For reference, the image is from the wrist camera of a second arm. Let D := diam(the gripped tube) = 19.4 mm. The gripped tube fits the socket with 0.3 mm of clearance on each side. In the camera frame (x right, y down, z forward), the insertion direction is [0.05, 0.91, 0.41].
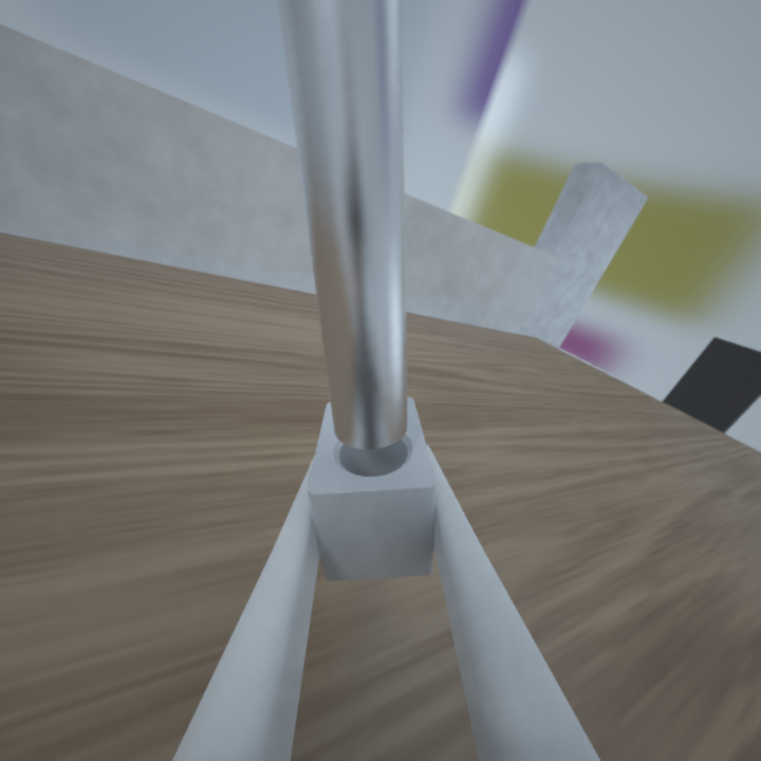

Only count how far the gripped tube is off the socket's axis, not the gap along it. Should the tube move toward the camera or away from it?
away
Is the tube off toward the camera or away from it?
toward
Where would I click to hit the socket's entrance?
(373, 447)
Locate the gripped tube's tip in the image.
(370, 425)
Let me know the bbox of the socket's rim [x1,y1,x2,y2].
[338, 427, 407, 472]
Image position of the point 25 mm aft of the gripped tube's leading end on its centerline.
(364, 335)
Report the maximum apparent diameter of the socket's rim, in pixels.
70
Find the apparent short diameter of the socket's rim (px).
44
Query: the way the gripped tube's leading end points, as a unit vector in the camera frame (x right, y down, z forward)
[0.05, 0.91, 0.41]
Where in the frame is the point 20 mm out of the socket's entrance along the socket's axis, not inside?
(368, 386)
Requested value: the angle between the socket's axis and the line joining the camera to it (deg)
51.6
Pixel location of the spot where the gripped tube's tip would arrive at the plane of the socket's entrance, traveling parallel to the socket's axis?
(373, 455)
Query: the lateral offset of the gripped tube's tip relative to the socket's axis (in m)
0.003
